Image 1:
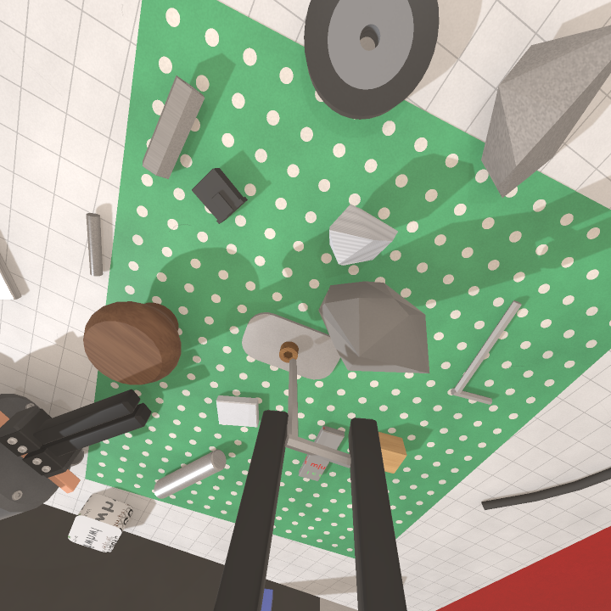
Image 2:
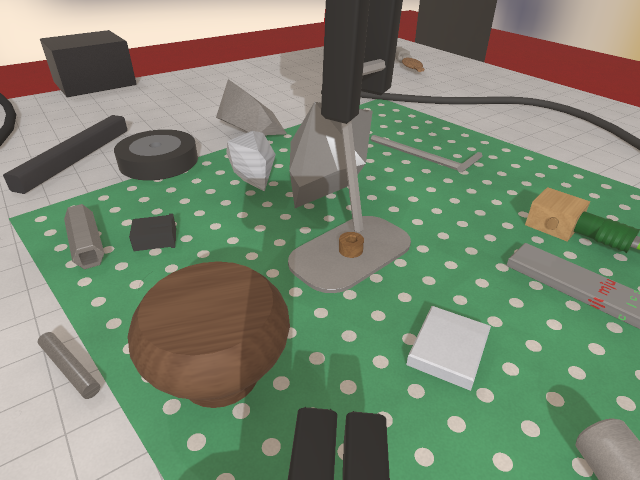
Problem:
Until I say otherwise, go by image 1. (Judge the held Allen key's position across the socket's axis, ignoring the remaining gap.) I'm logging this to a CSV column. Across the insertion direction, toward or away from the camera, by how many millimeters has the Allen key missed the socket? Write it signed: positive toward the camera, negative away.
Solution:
-1.5
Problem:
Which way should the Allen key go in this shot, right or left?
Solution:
It should go left.
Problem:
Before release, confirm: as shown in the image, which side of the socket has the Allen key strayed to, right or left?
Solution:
Right
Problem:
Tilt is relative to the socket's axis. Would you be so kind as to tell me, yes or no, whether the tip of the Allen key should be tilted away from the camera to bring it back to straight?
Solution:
No
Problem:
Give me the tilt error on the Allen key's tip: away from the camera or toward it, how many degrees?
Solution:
Away from the camera, 13°
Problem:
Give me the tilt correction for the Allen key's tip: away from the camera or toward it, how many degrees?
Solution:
Toward the camera, 13°
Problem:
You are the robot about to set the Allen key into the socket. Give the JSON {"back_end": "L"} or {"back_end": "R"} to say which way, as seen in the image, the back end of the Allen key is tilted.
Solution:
{"back_end": "R"}
